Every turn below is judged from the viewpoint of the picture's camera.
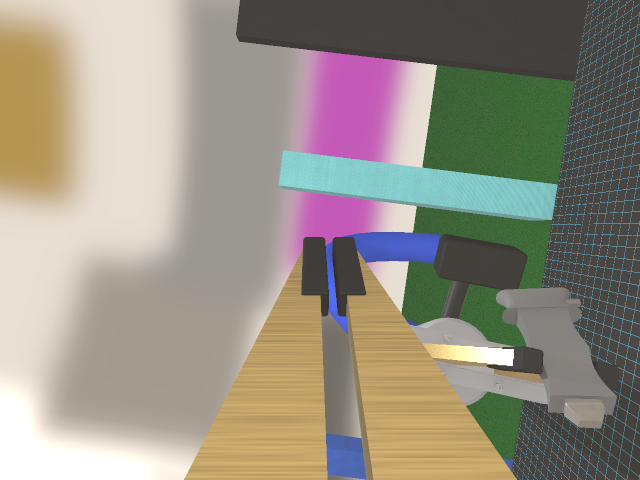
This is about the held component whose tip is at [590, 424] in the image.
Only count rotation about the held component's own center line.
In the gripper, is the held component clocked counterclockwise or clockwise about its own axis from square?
counterclockwise
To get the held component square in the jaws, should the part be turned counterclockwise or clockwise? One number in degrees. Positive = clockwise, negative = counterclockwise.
+17
